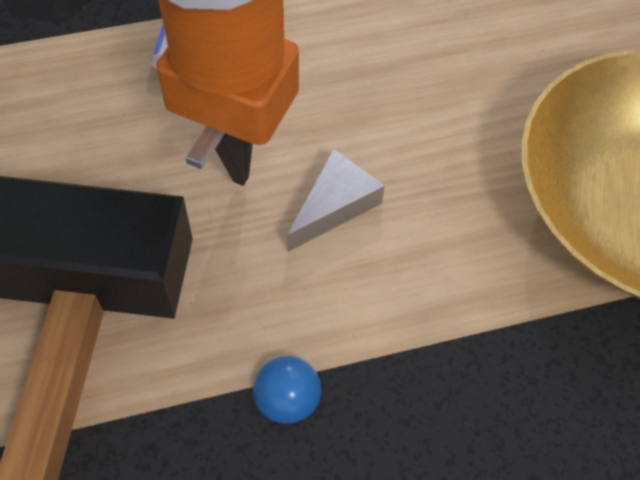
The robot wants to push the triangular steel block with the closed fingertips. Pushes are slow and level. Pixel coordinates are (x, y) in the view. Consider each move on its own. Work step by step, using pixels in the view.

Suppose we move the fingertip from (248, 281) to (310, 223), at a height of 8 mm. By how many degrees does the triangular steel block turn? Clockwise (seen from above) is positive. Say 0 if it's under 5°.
Center of mass: (335, 198)
The line of the push goes through the center of mass.
That leaves almost no lever to turn it.
Answer: 0

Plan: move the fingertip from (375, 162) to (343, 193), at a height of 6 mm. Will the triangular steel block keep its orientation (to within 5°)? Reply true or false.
Center of mass: (335, 198)
The line of the push goes through the center of mass.
That leaves almost no lever to turn it.
Answer: true

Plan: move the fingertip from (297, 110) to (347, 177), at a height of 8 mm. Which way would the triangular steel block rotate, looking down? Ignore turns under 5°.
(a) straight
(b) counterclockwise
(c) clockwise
Center of mass: (335, 198)
Looking along the push, its line passes 15 mm left of the center of mass.
Pushing on the left turns it clockwise.
Answer: c

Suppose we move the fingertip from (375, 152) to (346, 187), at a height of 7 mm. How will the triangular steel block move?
Center of mass: (335, 198)
The line of the push goes through the center of mass.
That leaves almost no lever to turn it.
Answer: It slides along with almost no turn.

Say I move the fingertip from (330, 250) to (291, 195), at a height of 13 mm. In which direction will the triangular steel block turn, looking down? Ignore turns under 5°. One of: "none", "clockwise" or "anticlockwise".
Center of mass: (335, 198)
Looking along the push, its line passes 22 mm left of the center of mass.
Pushing on the left turns it clockwise.
Answer: clockwise
